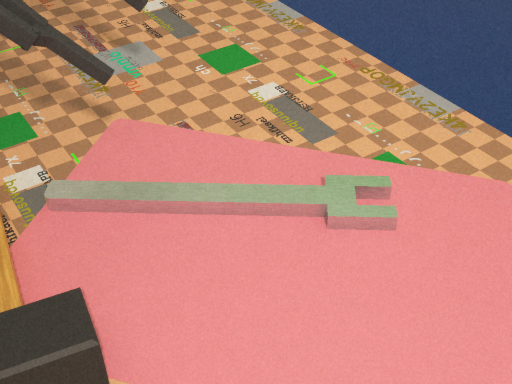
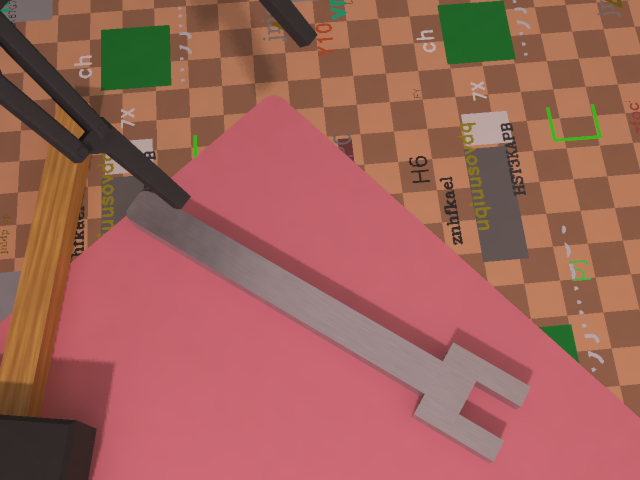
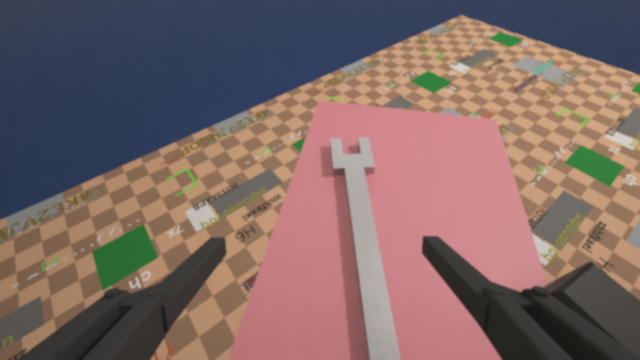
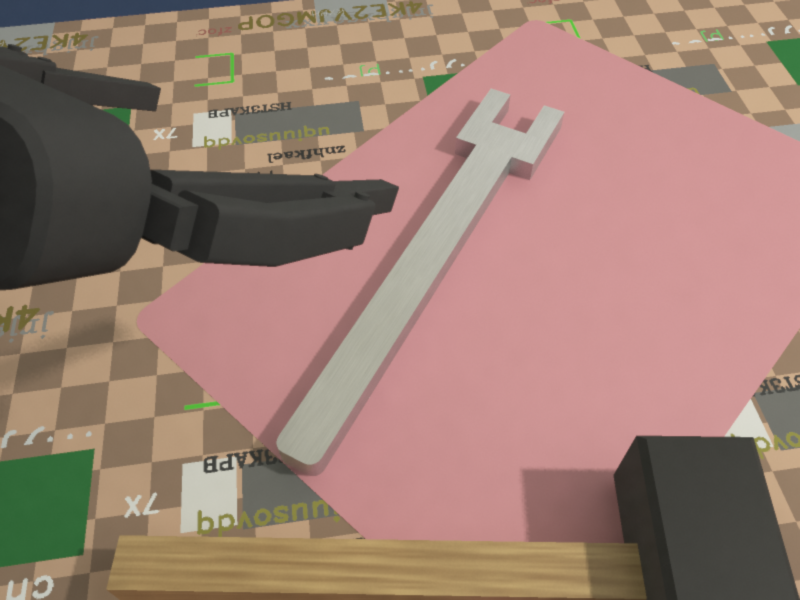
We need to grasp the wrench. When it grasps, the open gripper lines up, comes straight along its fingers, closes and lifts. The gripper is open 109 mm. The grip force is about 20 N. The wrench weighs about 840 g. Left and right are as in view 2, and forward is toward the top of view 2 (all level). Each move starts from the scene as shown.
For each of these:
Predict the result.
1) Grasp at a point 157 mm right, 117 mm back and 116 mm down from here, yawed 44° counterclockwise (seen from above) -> It slips out of the fingers as they lift.
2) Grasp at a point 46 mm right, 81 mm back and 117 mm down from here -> It's held firmly, and lifts cleanly.
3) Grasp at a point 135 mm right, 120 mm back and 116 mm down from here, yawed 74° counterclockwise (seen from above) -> It slips out of the fingers as they lift.
